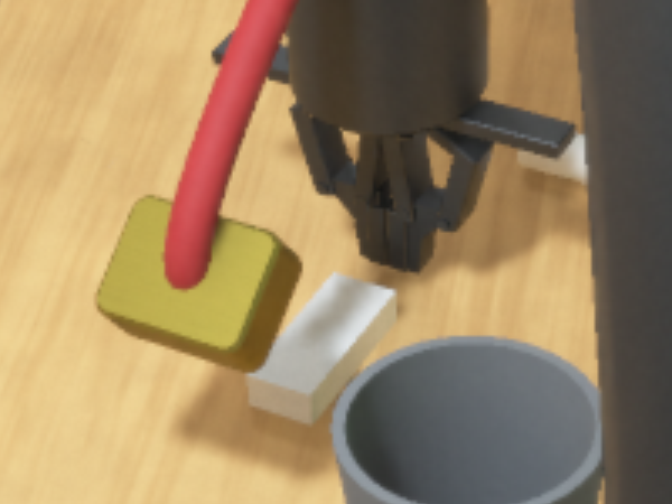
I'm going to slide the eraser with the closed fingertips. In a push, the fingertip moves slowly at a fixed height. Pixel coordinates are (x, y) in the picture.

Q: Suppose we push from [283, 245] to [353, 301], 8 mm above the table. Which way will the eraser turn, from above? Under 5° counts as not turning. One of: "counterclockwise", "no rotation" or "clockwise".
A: clockwise

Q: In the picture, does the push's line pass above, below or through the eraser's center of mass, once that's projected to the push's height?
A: Above it

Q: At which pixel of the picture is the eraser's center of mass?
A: [323, 347]
